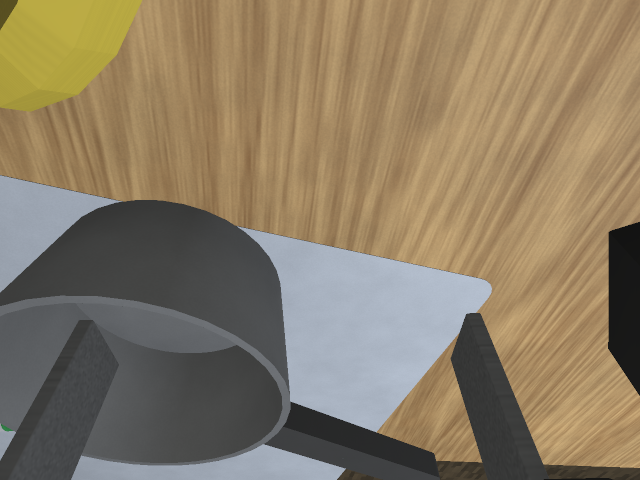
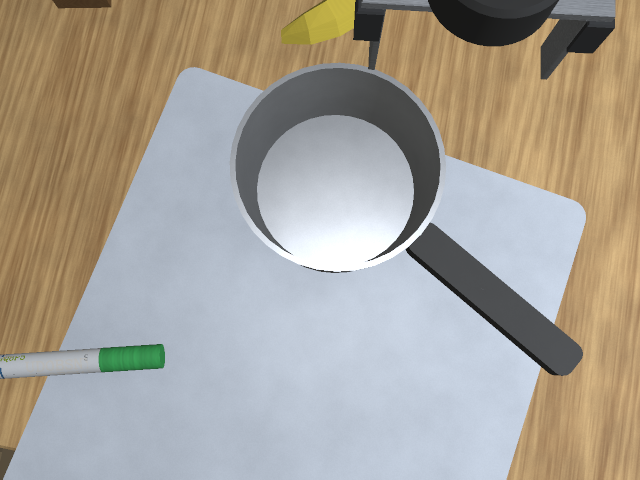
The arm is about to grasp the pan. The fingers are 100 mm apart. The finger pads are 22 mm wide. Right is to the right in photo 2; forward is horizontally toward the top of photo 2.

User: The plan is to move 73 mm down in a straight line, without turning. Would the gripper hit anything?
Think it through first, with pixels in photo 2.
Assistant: Path of the gripper's tip: (457, 58) to (437, 103)
Height above the table: 84 mm to 11 mm
After 19 mm, a finger hits the pan at (372, 70).
Answer: Yes.
